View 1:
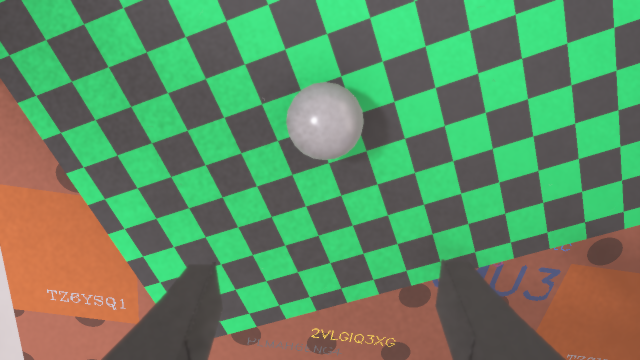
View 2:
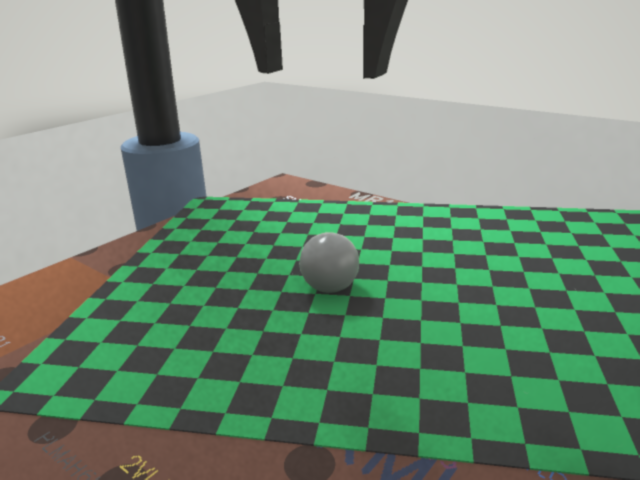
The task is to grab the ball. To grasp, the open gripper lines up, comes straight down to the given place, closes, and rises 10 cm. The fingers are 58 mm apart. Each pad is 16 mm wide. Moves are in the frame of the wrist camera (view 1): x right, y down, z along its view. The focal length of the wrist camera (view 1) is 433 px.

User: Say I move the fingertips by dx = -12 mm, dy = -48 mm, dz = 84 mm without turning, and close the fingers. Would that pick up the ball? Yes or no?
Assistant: No

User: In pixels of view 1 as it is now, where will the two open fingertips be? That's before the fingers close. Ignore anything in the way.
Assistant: (235, 137) and (361, 135)

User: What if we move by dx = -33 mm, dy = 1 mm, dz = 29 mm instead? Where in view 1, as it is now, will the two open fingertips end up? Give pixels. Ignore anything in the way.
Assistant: (139, 267) and (314, 265)

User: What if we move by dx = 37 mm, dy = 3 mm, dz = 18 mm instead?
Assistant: (354, 282) and (544, 280)

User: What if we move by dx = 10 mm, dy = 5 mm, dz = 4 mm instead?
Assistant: (258, 301) and (469, 299)

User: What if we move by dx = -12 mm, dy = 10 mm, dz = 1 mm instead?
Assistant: (176, 321) and (394, 319)

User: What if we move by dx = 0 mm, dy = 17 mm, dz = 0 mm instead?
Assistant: (217, 347) and (436, 346)
